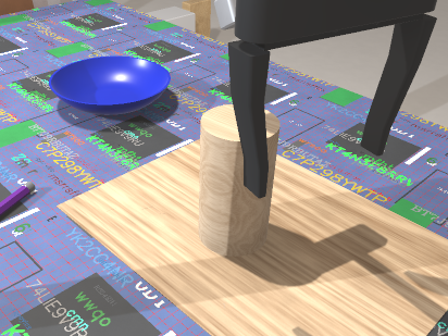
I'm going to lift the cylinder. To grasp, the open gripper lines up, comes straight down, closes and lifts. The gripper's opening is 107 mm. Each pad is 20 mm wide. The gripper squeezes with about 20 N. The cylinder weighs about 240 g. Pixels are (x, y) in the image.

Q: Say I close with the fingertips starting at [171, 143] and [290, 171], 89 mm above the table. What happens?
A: It's held firmly, and lifts cleanly.
